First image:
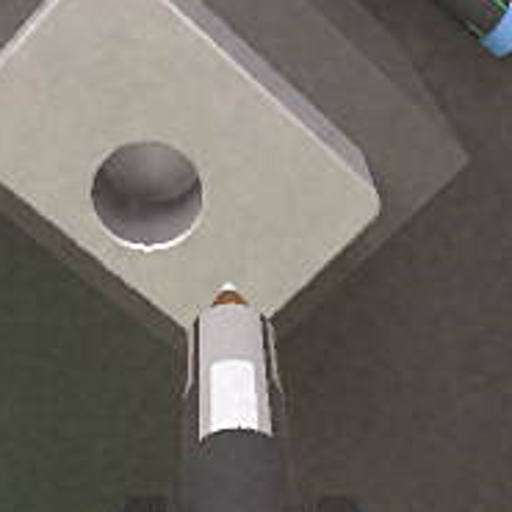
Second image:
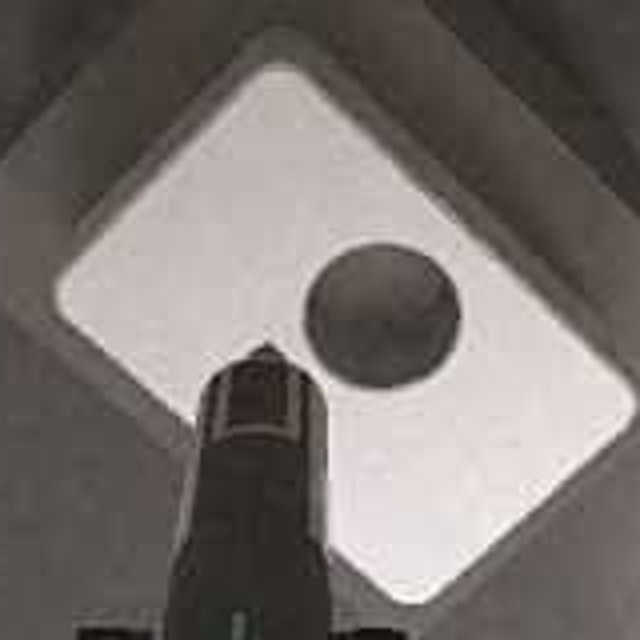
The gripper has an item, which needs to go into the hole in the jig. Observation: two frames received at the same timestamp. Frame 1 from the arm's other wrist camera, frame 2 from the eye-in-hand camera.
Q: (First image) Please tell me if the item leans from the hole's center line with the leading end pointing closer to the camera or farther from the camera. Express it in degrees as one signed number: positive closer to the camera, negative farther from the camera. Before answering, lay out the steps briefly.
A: If it were straight, the item would be seen about 25° from end-on
It's seen about 25° from end-on
Its tail end leans 25 - 25 = 0°
Final answer: 0
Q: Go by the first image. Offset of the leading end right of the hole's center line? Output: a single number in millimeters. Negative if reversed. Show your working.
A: Leading end at [228, 287], hole at [147, 196]
Gap along the axis ≈ 30.2 mm
Pushed straight in, it lands at [226, 227]
Its miss has a component of 80.0 px right
Scale that way ≈ 4.7 px/mm
Offset = 80.0 / 4.7 = 17.0 mm
Final answer: 17.0
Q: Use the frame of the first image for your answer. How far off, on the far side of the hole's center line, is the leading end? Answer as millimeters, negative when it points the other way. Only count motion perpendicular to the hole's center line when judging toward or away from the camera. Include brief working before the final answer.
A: The first image: leading end at [228, 287], hole at [147, 196]
The second image: leading end at [267, 345], hole at [382, 318]
Let g be the gap along the axis, d the offset away from the first image's camera, and s the offset to the right in the first image
s ≈ 17.0 mm
In the first image it looks 15.3 mm out along the axis: 0.36 g + 0.93 d - 0.09 s = 15.3
In the second image it looks 2.0 mm out along the axis: 0.35 g - 0.92 d - 0.17 s = 2.0
Solving: g = 30.5 mm, d = 6.3 mm
Final answer: 6.3
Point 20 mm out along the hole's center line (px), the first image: [142, 232]
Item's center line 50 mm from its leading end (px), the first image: [234, 425]
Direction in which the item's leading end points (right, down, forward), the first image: [-0.06, -0.42, 0.91]
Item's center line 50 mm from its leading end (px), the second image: [255, 518]
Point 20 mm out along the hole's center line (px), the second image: [387, 368]
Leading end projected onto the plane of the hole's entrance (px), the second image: [272, 271]
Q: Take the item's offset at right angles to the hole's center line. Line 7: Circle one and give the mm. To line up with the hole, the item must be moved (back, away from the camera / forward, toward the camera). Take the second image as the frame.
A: Back, away from the camera, 7.9 mm
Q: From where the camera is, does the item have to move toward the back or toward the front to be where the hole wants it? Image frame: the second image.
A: back
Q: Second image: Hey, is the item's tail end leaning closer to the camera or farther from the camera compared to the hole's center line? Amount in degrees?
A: 0°
